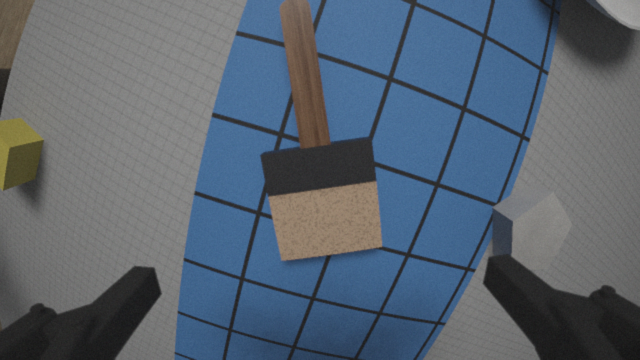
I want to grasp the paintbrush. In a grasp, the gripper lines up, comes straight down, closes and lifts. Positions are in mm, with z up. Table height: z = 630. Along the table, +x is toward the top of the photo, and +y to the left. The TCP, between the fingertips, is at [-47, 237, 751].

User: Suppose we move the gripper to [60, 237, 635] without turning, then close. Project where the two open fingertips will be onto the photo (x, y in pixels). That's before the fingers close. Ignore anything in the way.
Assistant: [236, 15] and [399, 11]

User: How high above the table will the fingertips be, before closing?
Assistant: 5 mm

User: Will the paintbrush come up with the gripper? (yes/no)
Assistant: yes
